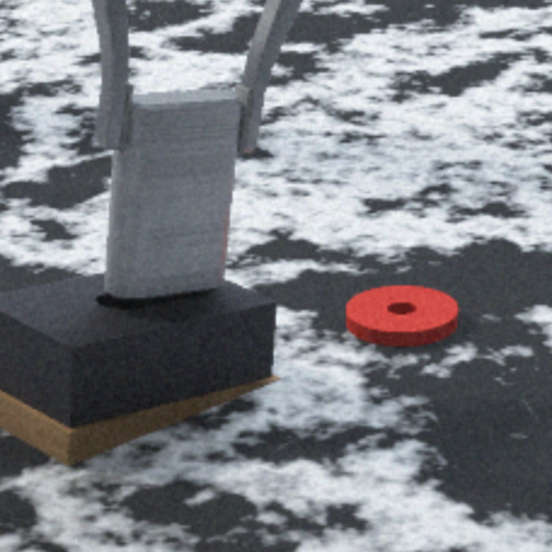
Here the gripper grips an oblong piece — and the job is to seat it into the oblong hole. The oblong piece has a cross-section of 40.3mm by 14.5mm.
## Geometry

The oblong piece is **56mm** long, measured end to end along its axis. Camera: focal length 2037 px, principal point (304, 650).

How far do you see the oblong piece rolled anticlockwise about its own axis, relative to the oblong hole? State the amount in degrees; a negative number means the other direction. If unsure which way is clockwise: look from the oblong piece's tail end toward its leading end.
-2
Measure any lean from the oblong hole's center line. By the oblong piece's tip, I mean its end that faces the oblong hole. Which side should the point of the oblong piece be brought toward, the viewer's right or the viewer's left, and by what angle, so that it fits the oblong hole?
The viewer's right, 2°
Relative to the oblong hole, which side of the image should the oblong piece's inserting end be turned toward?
Right
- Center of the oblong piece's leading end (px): (164, 289)
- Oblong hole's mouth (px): (156, 293)
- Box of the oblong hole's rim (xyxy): [96, 278, 215, 309]
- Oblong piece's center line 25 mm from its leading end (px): (171, 205)
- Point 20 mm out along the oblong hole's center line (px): (159, 227)
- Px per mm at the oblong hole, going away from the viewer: 1.1
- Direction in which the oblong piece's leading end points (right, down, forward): [-0.11, 0.88, 0.46]
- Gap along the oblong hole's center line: 2.6 mm
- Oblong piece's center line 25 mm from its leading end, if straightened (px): (167, 205)
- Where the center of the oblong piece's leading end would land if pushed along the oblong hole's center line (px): (163, 297)
